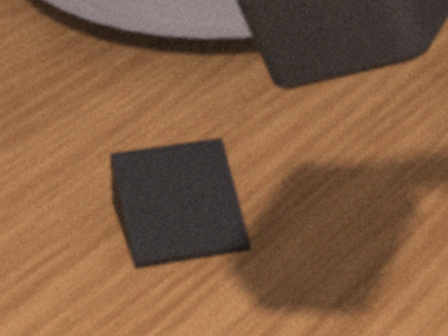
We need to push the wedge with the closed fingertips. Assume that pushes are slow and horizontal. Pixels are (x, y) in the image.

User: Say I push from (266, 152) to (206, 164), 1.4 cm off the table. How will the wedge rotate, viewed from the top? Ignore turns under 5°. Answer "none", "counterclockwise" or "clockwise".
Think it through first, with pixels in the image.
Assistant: In the image, it goes mostly left.
The center of mass is at (176, 200). Projected to the push's height, it's at (176, 189).
The push's line passes above the center of mass.
Pushing left, above the center of mass, turns it counterclockwise.
Answer: counterclockwise
